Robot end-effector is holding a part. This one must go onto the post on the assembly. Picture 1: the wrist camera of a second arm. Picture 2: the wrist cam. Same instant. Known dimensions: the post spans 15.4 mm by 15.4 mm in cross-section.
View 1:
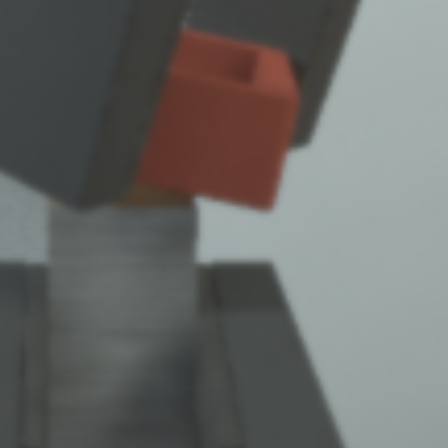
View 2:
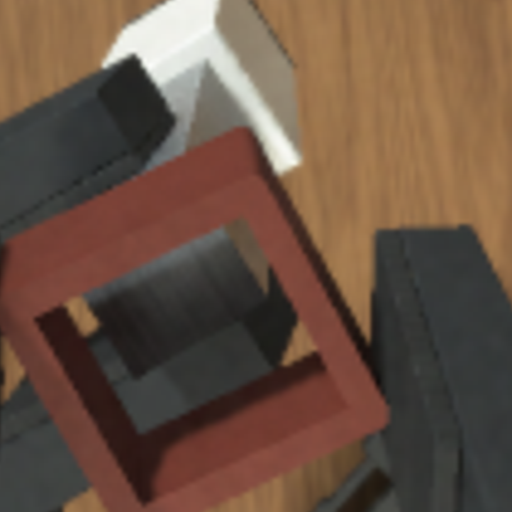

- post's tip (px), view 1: [119, 187]
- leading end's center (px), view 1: [145, 151]
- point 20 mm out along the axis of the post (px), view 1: [120, 4]
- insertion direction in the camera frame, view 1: [0.00, 1.00, 0.09]
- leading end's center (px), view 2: [186, 300]
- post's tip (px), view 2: [158, 272]
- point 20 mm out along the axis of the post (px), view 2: [144, 337]
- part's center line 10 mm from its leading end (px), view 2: [191, 354]
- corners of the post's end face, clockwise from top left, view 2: [49, 245], [182, 162], [268, 298], [134, 380]
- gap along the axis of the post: 3.7 mm
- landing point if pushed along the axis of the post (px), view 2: [187, 289]
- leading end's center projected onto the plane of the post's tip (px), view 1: [145, 184]
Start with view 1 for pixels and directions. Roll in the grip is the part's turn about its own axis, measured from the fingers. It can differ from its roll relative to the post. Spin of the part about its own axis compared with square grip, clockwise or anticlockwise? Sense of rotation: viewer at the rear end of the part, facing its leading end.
anticlockwise
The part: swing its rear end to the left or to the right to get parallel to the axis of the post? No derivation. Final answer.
left
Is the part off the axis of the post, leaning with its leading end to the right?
no
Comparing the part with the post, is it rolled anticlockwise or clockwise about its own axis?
clockwise
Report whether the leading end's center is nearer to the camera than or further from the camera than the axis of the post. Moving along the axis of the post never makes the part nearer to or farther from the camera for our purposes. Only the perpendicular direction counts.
further
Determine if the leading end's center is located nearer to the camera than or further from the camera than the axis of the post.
further
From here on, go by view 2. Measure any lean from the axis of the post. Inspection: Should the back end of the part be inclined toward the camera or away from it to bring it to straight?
The back end should be inclined 10° toward the camera.
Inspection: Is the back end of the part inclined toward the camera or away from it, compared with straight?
The back end is inclined 10° away from the camera.
